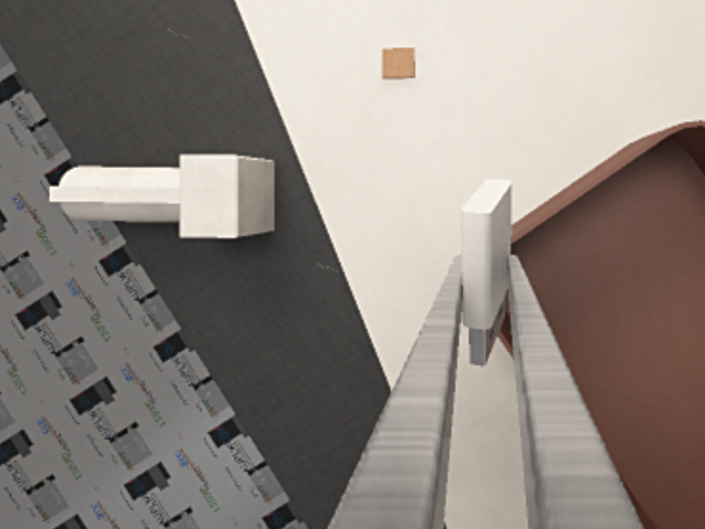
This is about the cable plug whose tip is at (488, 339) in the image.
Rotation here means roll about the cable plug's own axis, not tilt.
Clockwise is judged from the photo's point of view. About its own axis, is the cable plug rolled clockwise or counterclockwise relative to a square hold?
Clockwise
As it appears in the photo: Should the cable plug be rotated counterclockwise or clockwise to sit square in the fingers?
Counterclockwise
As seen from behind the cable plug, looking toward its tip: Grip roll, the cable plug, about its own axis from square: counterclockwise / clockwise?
Clockwise
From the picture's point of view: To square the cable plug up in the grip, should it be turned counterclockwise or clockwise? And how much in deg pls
14° counterclockwise
